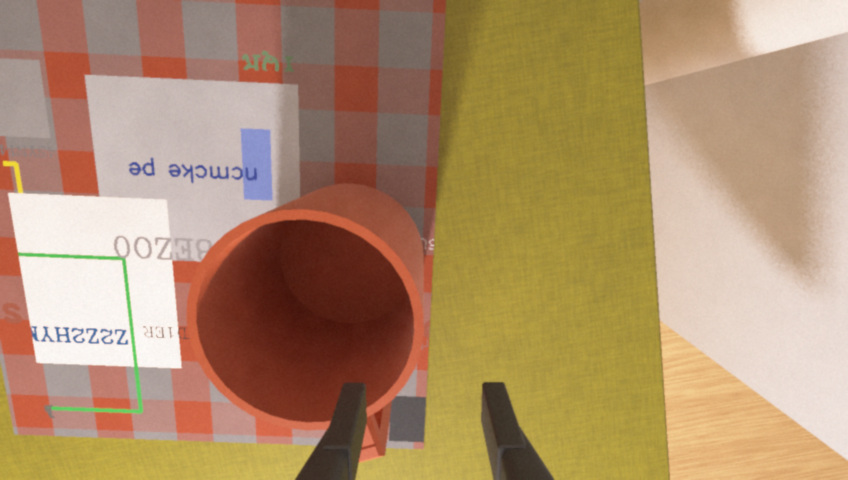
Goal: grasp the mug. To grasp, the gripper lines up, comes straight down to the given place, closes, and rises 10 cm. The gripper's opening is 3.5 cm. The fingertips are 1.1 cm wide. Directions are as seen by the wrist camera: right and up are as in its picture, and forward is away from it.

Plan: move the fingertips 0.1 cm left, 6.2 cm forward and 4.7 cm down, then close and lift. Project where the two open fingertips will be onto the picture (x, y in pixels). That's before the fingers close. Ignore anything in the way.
[382, 454] and [459, 454]

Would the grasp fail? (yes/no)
yes

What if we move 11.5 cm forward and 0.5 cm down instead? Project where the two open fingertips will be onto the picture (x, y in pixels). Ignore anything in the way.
[393, 336] and [454, 335]

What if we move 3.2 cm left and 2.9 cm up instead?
[260, 307] and [375, 306]
